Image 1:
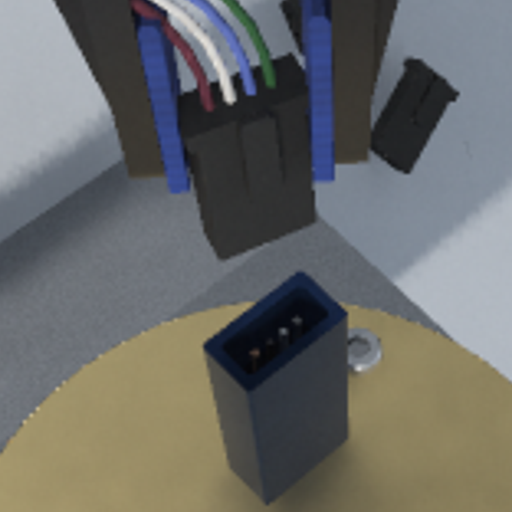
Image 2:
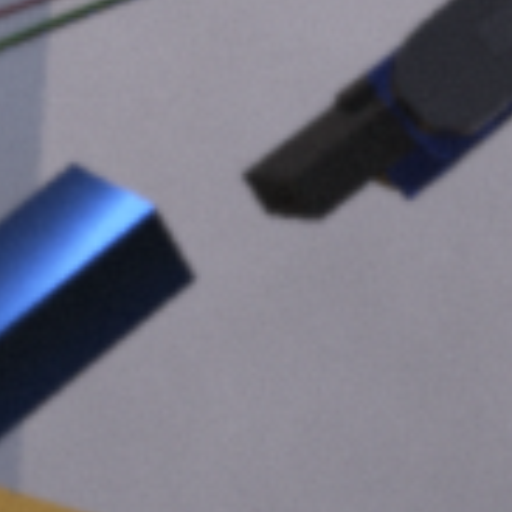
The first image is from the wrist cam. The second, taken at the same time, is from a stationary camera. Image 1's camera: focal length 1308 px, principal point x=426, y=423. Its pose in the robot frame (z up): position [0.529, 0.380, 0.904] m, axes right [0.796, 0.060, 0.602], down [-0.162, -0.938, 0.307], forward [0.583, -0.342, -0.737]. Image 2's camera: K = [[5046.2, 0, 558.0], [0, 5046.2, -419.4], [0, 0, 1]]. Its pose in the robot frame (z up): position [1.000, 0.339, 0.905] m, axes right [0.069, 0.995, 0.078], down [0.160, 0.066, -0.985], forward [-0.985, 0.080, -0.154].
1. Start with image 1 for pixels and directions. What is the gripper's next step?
Roll the grasped connector 16° counterclockwise, as seen from its back end. Shift the grasped connector 6 mm to the near side. Then slide it straight in.

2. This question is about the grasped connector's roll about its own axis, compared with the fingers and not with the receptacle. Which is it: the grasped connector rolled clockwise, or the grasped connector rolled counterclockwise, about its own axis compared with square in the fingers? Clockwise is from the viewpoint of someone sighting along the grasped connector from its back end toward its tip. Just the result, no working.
Counterclockwise
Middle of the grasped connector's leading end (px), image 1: x=260, y=227
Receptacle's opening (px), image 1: x=275, y=329
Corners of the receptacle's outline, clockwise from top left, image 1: x=218, y=346, x=300, y=284, x=331, y=313, x=250, y=377
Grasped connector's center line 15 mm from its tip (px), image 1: x=246, y=132
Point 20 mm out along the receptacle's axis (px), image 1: x=263, y=223
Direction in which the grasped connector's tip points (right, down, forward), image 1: [-0.02, 0.46, 0.89]
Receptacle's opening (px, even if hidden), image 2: x=134, y=220
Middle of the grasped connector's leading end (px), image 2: x=278, y=199
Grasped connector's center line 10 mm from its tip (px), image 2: x=370, y=128
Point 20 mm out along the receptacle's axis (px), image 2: x=317, y=72
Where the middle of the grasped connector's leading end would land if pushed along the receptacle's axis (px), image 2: x=180, y=278
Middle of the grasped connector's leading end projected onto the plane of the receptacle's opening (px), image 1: x=267, y=282
